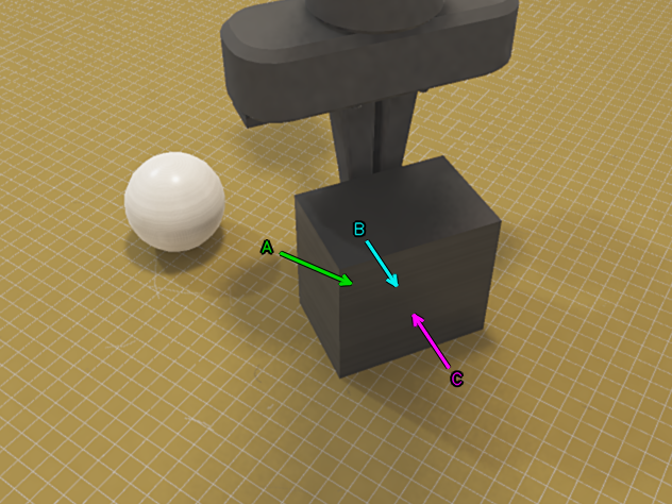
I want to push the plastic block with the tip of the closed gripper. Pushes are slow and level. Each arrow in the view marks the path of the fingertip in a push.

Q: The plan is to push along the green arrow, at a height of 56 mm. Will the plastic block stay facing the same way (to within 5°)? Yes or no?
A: No

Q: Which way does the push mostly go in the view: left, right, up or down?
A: right
